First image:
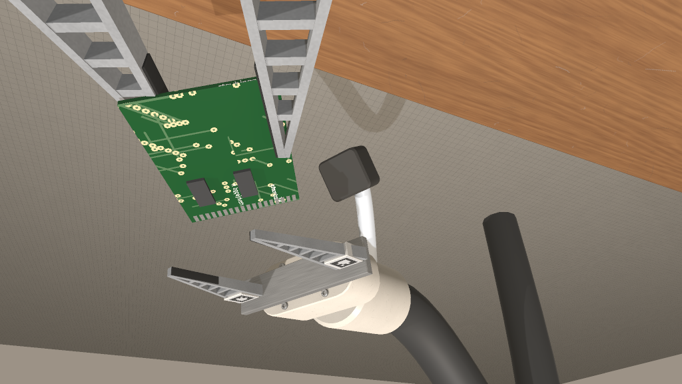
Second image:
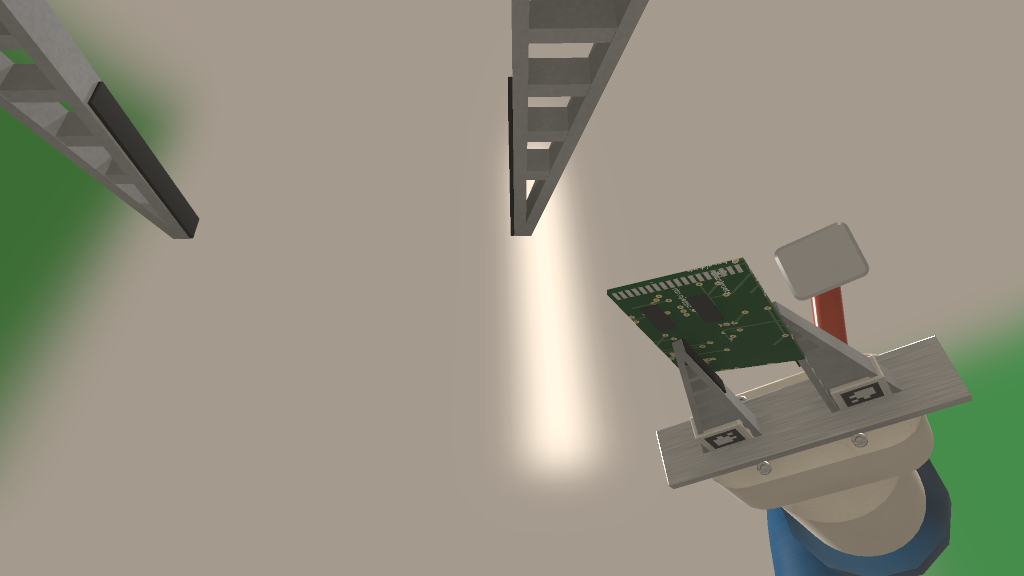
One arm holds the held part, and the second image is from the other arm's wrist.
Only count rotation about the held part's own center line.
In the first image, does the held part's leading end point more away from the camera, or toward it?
Away

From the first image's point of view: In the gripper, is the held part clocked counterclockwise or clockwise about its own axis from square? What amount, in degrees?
14 degrees counterclockwise

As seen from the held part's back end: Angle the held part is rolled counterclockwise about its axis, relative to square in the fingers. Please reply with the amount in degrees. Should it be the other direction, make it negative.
+14

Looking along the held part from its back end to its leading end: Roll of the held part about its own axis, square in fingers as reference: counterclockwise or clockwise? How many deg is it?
14 degrees counterclockwise

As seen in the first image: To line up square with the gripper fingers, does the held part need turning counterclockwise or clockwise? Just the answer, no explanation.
Clockwise
